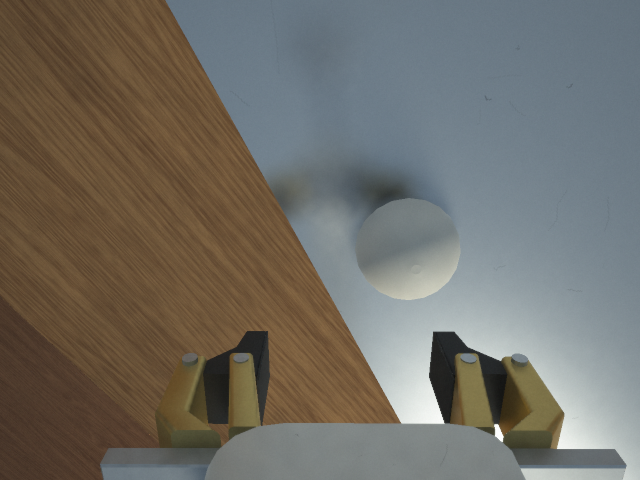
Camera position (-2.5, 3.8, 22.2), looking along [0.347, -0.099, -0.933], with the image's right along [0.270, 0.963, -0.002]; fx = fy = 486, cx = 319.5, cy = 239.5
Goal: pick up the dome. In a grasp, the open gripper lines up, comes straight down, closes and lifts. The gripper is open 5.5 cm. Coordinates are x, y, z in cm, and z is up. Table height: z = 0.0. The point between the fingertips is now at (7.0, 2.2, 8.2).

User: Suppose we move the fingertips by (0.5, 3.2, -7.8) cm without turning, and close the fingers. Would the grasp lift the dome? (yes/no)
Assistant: yes
